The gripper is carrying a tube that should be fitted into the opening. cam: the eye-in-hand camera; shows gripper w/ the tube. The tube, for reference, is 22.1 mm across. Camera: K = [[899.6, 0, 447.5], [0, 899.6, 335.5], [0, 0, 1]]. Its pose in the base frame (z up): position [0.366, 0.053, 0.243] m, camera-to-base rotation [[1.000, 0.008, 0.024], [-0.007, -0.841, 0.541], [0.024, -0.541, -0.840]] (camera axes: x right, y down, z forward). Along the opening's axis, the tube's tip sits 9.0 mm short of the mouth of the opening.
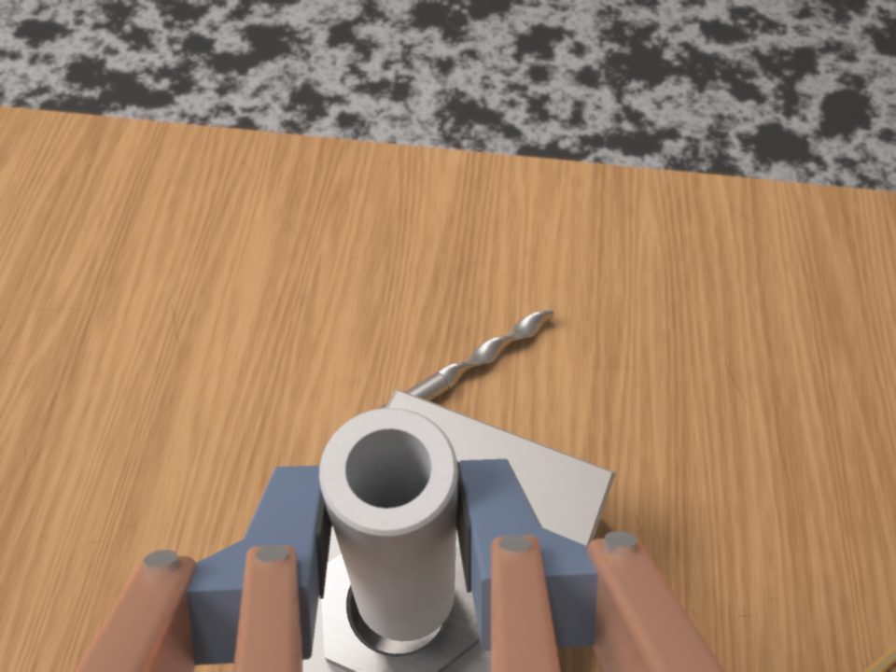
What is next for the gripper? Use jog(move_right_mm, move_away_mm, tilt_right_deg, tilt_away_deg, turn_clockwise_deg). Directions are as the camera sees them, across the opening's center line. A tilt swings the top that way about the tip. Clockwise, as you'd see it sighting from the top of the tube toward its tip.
jog(-1.7, 0.1, 1, 1, 0)
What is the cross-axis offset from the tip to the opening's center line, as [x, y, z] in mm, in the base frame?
[-1.7, 0.0, 0.0]
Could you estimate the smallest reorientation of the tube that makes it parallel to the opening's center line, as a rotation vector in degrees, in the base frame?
[-1, 1, 0]
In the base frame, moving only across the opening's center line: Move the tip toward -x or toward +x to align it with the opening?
-x
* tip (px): [405, 590]
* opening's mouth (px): [398, 602]
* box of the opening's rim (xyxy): [350, 555, 446, 652]
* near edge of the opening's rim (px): [401, 652]
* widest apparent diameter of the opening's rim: 98 px
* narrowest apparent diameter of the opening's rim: 95 px
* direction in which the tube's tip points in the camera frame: [0.00, 0.53, 0.85]
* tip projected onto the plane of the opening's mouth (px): [405, 602]
